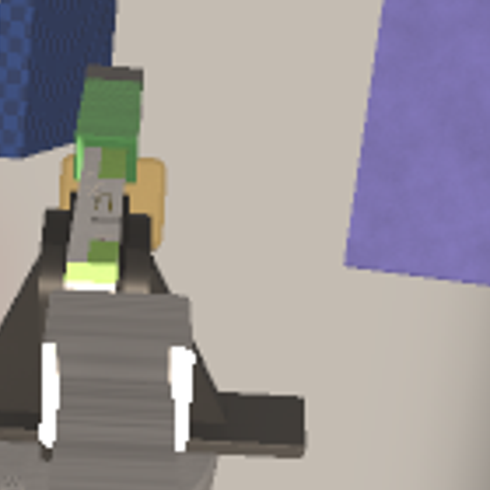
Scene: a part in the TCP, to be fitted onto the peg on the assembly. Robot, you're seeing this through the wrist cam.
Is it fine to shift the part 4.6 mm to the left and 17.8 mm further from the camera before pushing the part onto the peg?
Yes. It's already straight, so go ahead.
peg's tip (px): (90, 278)
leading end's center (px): (117, 341)
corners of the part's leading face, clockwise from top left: (49, 287), (190, 294), (182, 392), (47, 386)
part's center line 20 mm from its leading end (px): (114, 431)
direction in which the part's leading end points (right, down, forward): [0.01, -0.54, 0.84]
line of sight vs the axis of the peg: 25 degrees
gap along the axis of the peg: 54.6 mm
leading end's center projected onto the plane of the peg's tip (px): (130, 178)
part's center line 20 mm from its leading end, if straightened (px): (111, 427)
